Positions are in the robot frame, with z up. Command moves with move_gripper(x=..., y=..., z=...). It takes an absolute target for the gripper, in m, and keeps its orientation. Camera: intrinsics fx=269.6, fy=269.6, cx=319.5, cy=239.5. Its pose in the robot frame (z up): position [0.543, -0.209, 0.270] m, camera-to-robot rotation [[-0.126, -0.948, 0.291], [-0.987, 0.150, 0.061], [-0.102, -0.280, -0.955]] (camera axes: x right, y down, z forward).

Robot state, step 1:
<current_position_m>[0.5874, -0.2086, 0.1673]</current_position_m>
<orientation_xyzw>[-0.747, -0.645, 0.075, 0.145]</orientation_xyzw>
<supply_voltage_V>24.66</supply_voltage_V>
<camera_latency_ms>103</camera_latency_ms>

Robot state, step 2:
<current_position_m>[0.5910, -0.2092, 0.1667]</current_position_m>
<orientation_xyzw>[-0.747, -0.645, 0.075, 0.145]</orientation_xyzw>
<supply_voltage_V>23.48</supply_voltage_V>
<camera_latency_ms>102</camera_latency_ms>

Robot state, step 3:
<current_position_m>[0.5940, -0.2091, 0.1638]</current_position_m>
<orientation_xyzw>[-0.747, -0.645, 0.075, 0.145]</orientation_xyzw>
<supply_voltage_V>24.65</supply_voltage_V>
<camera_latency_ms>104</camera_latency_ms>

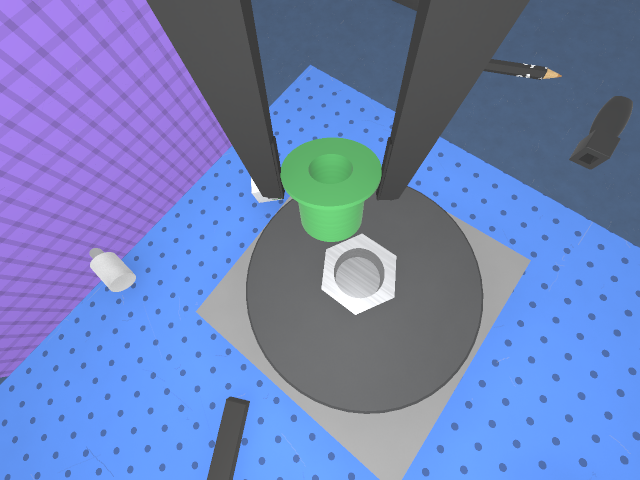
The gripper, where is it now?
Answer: [0.5940, -0.2091, 0.1638]
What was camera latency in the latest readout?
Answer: 104 ms
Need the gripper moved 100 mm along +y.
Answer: move_gripper(x=0.5940, y=-0.1091, z=0.1638)
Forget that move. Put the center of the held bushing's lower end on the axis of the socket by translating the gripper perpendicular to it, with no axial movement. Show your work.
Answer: Now at [0.5940, -0.2091, 0.1638]
Move by [-0.0224, -0.0114, 0.0000]
x: 0.5940 - 0.0224 = 0.5716
y: -0.2091 - 0.0114 = -0.2205
z: 0.1638 + 0.0000 = 0.1638
Answer: move_gripper(x=0.5716, y=-0.2205, z=0.1638)
